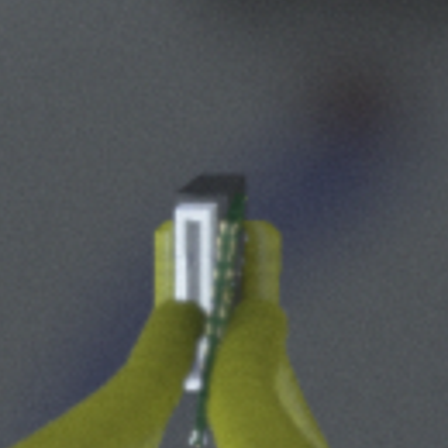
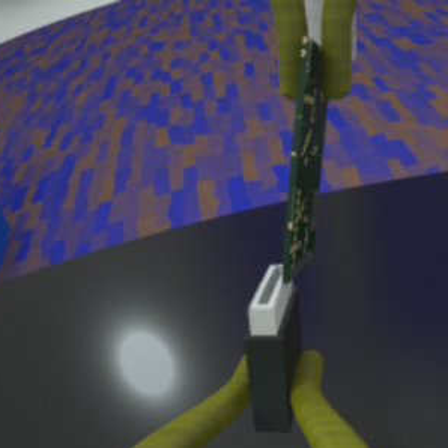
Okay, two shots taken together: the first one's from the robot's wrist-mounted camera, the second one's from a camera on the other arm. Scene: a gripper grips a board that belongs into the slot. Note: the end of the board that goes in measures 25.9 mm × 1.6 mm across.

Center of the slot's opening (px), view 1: [193, 301]
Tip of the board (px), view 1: [229, 273]
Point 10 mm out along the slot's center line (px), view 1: [182, 316]
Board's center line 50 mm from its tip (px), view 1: [215, 327]
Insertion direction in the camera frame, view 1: [0.02, -0.24, 0.97]
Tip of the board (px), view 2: [298, 271]
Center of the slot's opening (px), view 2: [271, 283]
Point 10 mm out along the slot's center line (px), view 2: [269, 244]
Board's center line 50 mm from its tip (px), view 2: [316, 72]
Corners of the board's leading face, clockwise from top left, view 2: [281, 283], [307, 259], [313, 260], [288, 284]
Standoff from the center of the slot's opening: 1 mm
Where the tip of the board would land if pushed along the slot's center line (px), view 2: [298, 276]
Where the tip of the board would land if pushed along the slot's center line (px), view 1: [231, 271]
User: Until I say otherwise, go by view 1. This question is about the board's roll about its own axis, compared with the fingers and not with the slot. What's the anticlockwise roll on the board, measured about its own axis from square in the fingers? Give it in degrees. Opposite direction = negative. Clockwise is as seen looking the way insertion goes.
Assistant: -9
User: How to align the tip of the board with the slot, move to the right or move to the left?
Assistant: Left
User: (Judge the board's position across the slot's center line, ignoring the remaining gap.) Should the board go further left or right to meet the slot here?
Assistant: left
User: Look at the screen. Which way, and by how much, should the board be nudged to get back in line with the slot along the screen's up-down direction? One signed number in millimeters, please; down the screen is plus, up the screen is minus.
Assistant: +5 mm
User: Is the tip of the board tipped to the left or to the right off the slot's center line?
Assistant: Left
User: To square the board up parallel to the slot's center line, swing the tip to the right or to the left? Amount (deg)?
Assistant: Right, 6°
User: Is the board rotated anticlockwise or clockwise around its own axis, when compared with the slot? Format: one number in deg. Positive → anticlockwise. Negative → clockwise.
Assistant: -8
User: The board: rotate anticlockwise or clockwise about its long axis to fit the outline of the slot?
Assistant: Anticlockwise
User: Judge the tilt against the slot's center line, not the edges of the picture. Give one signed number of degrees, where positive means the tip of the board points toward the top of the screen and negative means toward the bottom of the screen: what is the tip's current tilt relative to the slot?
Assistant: -4
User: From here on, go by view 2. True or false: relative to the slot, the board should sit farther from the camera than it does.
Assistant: False
